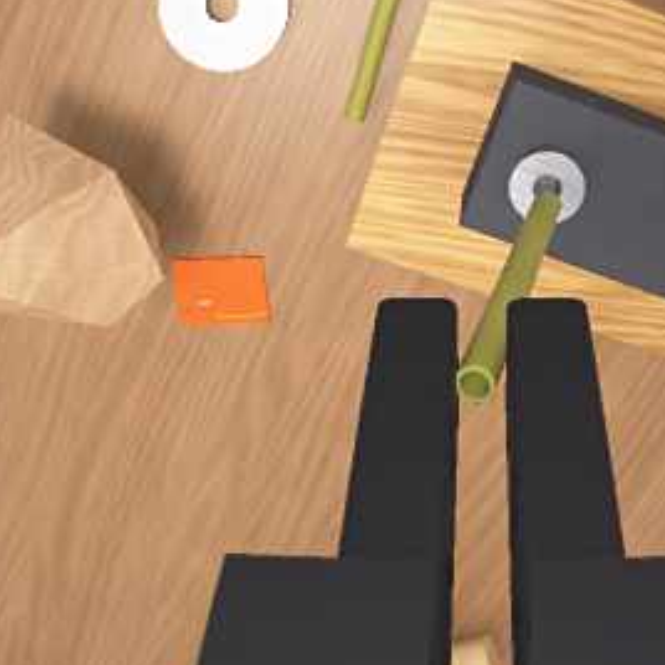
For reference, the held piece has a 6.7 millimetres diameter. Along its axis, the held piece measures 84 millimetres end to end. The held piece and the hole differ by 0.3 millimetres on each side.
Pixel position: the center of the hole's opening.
(547, 188)
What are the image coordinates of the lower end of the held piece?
(547, 204)
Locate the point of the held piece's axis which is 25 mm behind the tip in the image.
(531, 244)
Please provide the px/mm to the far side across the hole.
3.9
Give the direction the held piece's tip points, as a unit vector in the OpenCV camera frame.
[0.19, -0.43, 0.88]
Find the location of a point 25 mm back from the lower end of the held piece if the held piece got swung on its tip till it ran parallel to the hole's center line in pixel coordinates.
(553, 241)
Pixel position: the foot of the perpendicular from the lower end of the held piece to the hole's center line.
(549, 202)
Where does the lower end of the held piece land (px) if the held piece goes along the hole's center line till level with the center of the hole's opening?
(544, 190)
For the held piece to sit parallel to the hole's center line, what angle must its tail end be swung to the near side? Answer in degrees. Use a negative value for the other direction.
0.2
